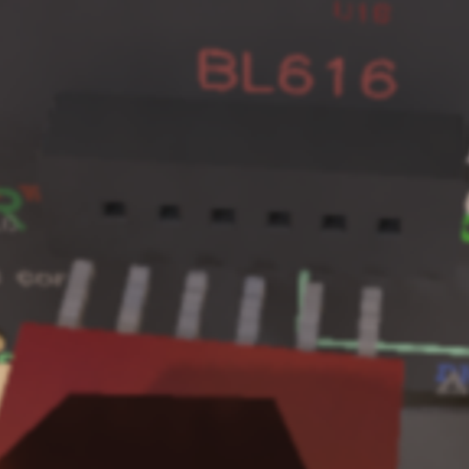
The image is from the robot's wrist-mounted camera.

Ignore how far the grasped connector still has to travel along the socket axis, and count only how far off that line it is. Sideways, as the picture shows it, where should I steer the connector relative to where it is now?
Further right

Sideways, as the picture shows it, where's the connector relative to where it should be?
Too far left

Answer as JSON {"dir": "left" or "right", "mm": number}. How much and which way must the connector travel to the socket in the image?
{"dir": "right", "mm": 1.5}

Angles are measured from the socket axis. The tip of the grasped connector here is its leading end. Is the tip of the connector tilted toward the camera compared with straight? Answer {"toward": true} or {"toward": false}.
{"toward": true}

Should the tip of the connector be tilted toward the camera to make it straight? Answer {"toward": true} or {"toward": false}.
{"toward": false}

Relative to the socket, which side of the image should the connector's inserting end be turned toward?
Left

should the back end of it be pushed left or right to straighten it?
right
